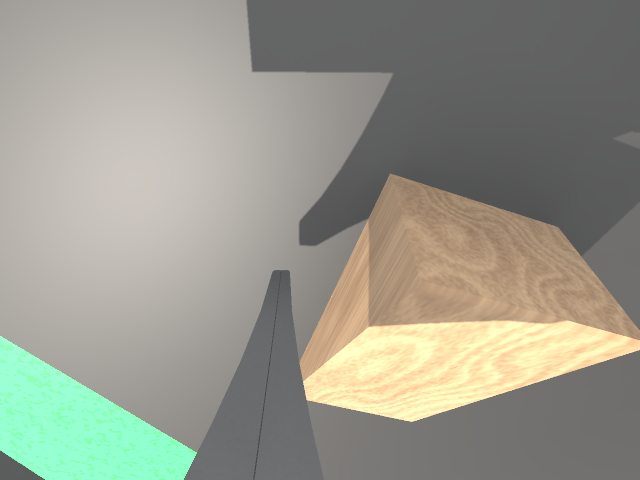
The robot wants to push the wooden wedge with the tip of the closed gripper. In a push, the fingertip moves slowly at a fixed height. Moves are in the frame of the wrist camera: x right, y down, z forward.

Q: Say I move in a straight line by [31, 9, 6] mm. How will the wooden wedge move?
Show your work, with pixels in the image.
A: The push goes from [282, 279] to [389, 307].
In the image, it goes mostly right.
The center of mass is at [430, 323]. Projected to the push's height, it's at [429, 319].
The push's line passes through the center of mass.
Pushing right, through the center of mass, slides it with almost no turn.
Answer: It slides along with almost no turn.

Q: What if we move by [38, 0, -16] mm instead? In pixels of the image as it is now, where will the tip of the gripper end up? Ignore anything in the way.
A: [433, 285]

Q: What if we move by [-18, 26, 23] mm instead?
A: [234, 353]
